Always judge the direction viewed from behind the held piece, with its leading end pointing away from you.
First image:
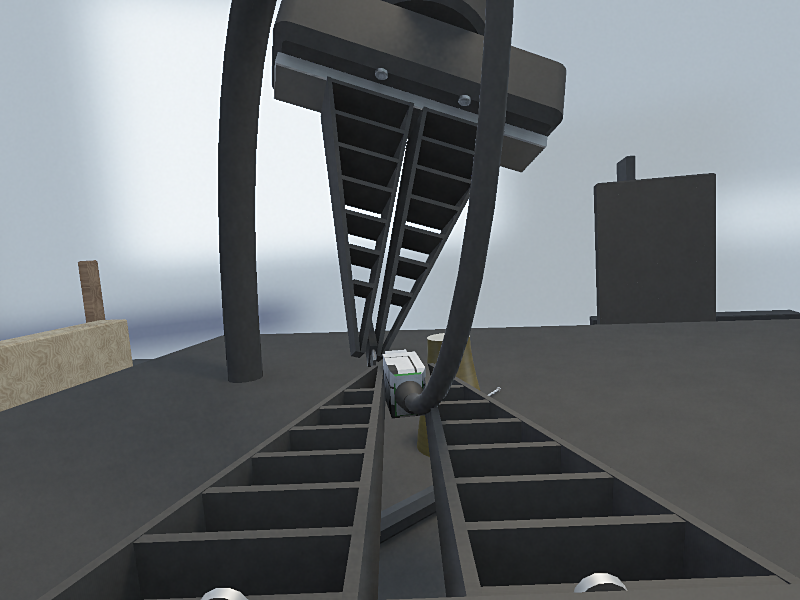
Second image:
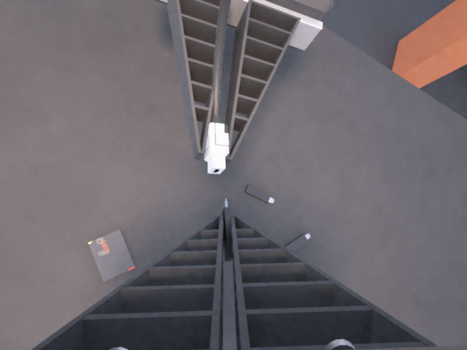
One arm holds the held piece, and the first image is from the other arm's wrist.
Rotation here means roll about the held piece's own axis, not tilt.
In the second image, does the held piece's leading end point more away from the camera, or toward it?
away

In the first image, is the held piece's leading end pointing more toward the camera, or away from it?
toward

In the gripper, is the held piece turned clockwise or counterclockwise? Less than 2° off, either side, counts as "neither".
clockwise
